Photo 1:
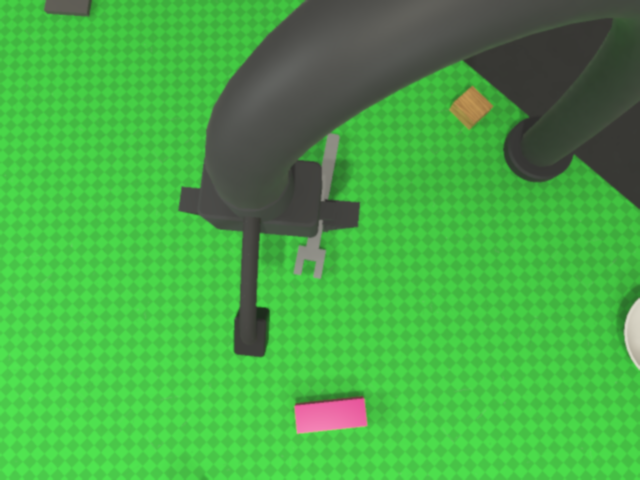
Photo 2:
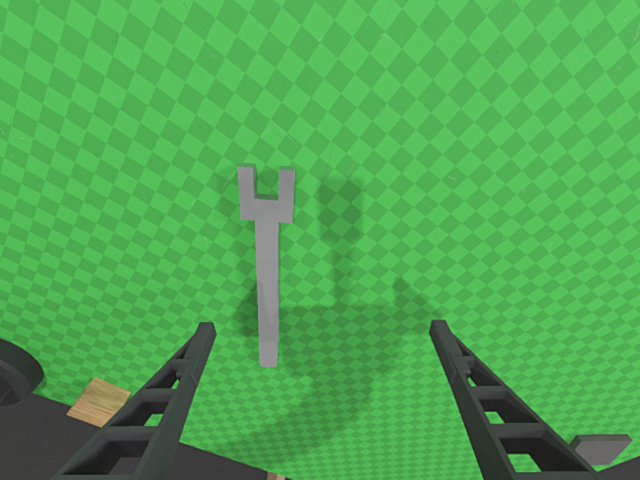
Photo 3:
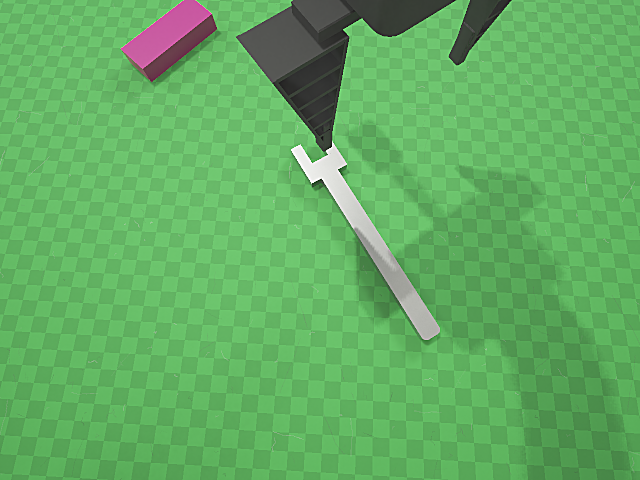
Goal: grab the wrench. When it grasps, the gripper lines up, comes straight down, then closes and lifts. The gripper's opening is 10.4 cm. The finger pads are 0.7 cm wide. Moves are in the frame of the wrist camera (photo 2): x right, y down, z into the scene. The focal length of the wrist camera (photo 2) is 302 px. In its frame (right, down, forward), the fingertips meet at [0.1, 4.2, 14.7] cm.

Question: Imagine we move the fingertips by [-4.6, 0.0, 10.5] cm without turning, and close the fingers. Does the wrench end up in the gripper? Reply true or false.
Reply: true
